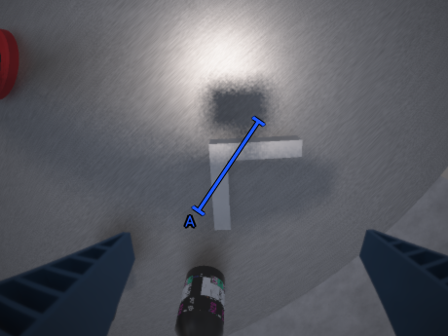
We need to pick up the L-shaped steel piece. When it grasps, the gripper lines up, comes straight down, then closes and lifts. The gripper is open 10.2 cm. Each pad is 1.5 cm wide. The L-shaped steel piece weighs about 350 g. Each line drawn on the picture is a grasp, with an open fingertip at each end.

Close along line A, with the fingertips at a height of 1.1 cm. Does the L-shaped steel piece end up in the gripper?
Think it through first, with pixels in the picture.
Open fingertips: (198, 210) and (258, 121)
Way in: clear.
The fingers overlap it by 0.9 cm from their tips.
They meet a corner or a slope.
That's too steep for friction to hold.
Answer: No.
